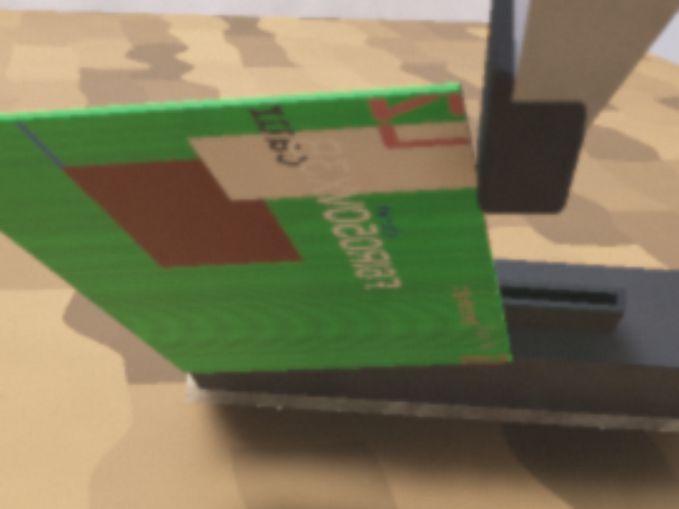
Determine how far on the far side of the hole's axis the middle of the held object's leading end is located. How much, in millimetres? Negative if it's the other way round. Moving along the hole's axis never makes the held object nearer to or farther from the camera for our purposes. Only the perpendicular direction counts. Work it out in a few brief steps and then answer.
Tip at (345, 365), hole at (455, 289)
Gap along the axis ≈ 4.3 mm
Pushed straight in, it lands at (346, 372)
Its miss has a component of 86.4 px towards the camera
Scale that way ≈ 5.74 px/mm
Offset = 86.4 / 5.74 = 15.1 mm
Answer: -15.1
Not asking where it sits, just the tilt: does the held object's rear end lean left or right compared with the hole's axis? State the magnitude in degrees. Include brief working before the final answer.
Tip at (345, 365)
50 mm back along its center line: (263, 254)
If it were straight, that would be at (327, 250)
The difference has a component of 64.4 px left
At about 8.42 px/mm, that's 64.4 / 8.42 = 7.6 mm
Its rear end leans asin(7.6 / 50) = 9° that way, so its tip points right
Answer: 9 degrees left
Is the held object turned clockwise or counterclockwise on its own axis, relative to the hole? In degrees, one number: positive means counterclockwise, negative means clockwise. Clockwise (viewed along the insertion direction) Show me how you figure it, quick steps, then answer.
Across its tip, its midline runs from (193, 370) to (502, 360)
Matched to the hole, that would run from (193, 362) to (502, 368)
So it's rolled about 3° counterclockwise
Answer: 3
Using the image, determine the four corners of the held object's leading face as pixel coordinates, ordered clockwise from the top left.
(193, 368), (502, 357), (502, 362), (193, 373)
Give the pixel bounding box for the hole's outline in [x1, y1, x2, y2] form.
[292, 272, 616, 305]
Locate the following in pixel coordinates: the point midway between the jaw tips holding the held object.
(197, 176)
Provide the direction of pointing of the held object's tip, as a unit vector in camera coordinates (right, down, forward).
[0.13, 0.15, 0.98]
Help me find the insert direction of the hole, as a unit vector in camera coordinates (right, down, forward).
[-0.02, 0.16, 0.99]
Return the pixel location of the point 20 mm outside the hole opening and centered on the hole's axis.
(462, 244)
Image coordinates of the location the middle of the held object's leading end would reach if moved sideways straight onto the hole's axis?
(456, 280)
